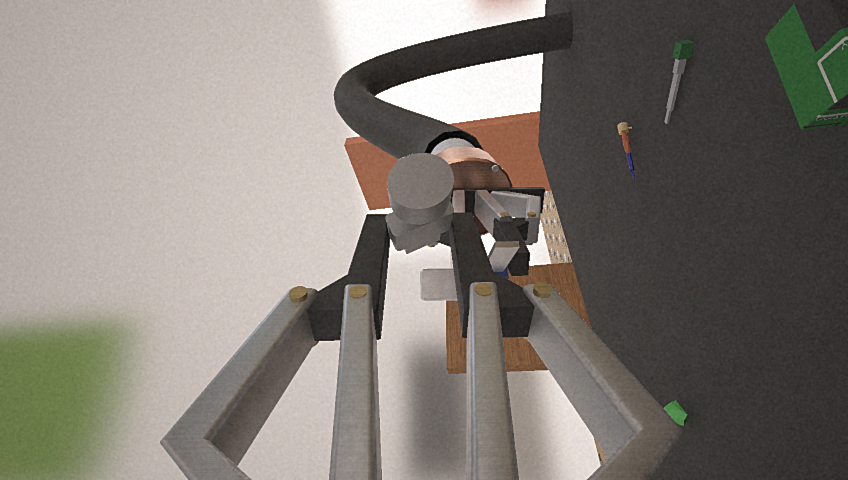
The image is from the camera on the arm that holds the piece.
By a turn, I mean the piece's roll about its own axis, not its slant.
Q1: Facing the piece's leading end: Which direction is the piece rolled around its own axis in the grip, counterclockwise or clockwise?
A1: Clockwise
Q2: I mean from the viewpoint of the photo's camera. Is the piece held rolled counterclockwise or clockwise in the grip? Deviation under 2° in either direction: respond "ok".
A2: Counterclockwise
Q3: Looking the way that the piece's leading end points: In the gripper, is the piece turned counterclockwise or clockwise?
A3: Counterclockwise
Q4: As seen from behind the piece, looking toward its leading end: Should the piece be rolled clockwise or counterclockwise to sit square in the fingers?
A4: Clockwise
